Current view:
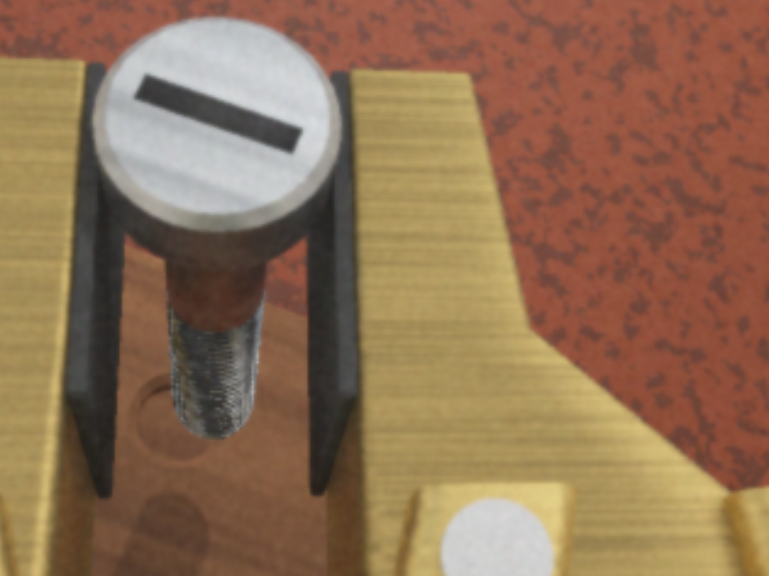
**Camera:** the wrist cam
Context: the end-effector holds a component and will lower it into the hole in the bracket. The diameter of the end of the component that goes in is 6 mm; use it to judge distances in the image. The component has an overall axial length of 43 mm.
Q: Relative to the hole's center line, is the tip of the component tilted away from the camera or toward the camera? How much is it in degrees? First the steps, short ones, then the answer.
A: Tip at (213, 402)
30 mm back along its center line: (216, 234)
If it were straight, that would be at (284, 234)
The difference has a component of 22.4 px toward the camera
At about 16.25 px/mm, that's 22.4 / 16.25 = 1.4 mm
Its top leans asin(1.4 / 30) = 3° that way, so its tip points away from the camera
Answer: 3° away
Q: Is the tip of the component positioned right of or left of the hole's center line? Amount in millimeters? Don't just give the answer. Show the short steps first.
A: Tip at (213, 402), hole at (178, 419)
Gap along the axis ≈ 6.4 mm
Pushed straight in, it lands at (203, 427)
Its miss has a component of 26.1 px right
Scale that way ≈ 12.7 px/mm
Offset = 26.1 / 12.7 = 2.1 mm
Answer: 2.1 mm right
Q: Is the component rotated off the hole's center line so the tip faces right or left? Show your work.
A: Tip at (213, 402)
30 mm back along its center line: (216, 234)
If it were straight, that would be at (284, 234)
The difference has a component of 63.0 px left
At about 18.24 px/mm, that's 63.0 / 18.24 = 3.5 mm
Its top leans asin(3.5 / 30) = 7° that way, so its tip points right
Answer: right
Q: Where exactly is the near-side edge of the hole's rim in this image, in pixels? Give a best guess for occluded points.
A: (163, 456)
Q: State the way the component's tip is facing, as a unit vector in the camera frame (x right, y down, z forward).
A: [-0.13, 0.43, 0.89]
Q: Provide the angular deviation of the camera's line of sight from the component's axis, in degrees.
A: 18
